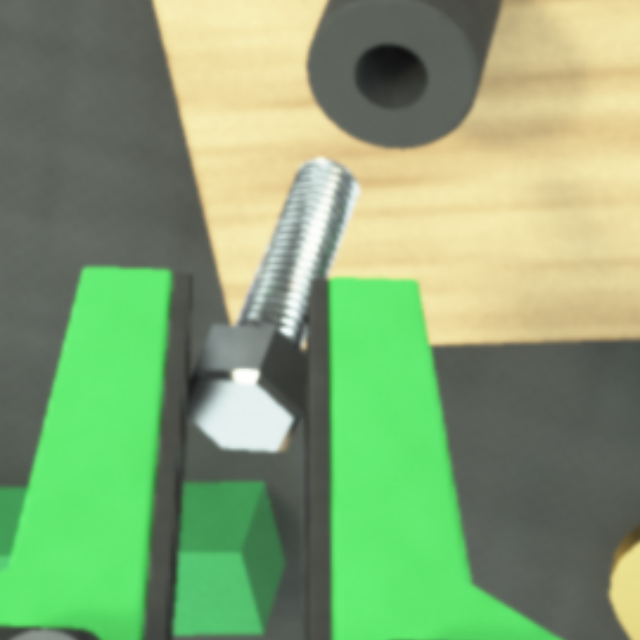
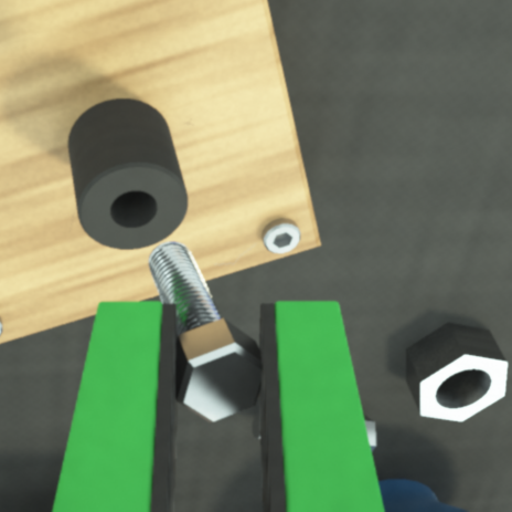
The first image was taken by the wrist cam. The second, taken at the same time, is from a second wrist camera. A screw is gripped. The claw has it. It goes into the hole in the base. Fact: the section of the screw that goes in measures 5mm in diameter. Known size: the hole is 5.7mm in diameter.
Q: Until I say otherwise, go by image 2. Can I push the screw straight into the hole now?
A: Not yet. Swing the screw's rear end 5 degrees left and 10 degrees to the far side, pivoting on its tip. Move the screw 2.7 mm left and 1.9 mm to the far side. Then push it straight in.
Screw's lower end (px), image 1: (328,181)
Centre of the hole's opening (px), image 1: (391,76)
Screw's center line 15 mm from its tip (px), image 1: (272,326)
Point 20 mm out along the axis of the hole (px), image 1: (343,219)
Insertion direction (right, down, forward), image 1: [0.23, -0.62, 0.75]
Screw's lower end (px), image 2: (169,259)
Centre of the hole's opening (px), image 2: (133,209)
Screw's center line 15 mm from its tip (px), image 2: (202,335)
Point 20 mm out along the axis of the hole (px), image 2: (158,327)
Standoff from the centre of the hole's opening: 12.1 mm
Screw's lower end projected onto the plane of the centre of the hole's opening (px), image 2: (153,192)
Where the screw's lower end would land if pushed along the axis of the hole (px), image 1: (357,98)
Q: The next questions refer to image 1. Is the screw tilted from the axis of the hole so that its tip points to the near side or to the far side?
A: Near side
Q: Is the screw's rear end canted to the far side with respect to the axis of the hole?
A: Yes
